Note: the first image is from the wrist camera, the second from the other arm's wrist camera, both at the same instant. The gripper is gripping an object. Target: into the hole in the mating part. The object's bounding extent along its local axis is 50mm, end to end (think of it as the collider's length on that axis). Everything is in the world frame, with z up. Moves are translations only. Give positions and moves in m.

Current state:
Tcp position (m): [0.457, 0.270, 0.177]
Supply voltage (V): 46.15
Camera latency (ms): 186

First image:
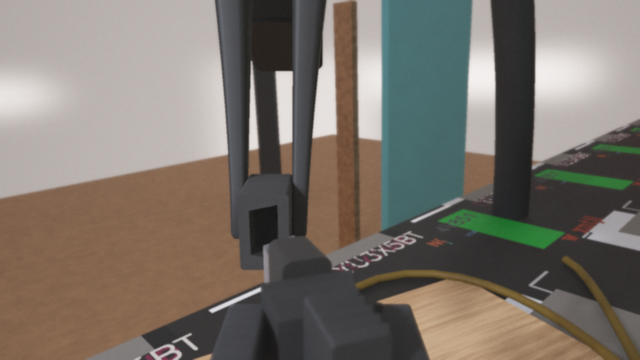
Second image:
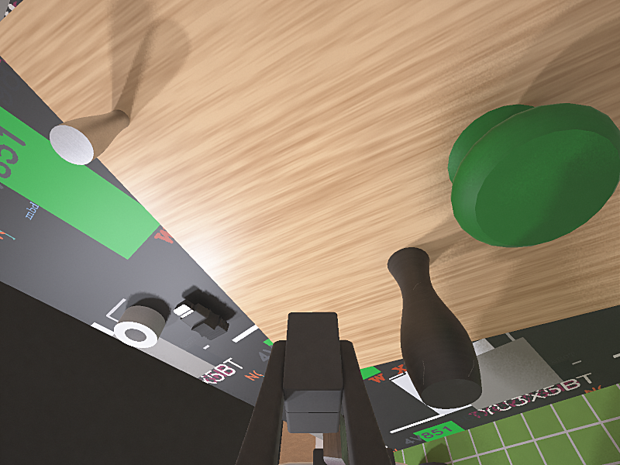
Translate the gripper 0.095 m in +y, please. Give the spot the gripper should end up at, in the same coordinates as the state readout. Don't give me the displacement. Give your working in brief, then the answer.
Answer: Now at [0.457, 0.270, 0.177]
Move by [0.000, 0.095, 0.000]
x: 0.457 + 0.000 = 0.457
y: 0.270 + 0.095 = 0.365
z: 0.177 + 0.000 = 0.177
Final answer: [0.457, 0.365, 0.177]
